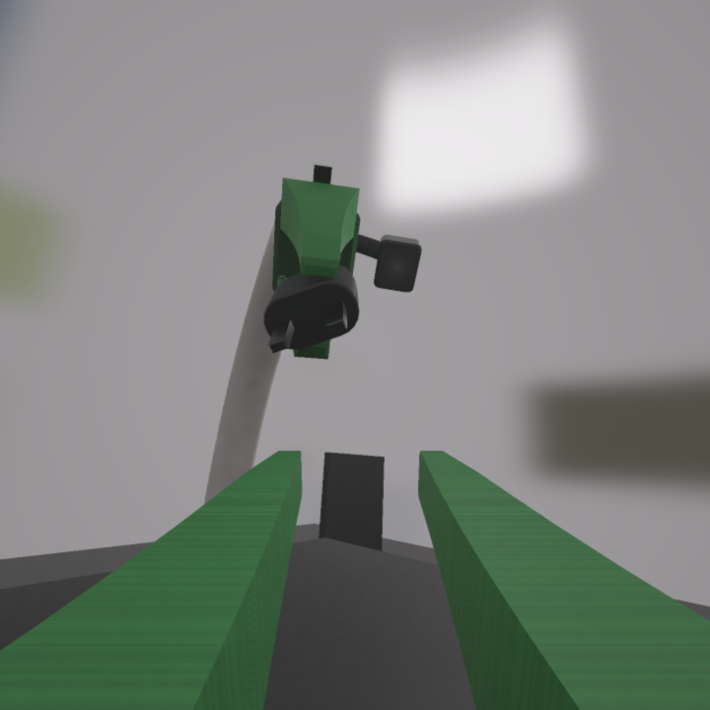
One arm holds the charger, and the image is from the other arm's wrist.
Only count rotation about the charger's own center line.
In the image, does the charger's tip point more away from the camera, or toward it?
Toward

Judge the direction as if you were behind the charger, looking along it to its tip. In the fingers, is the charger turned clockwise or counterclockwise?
Clockwise
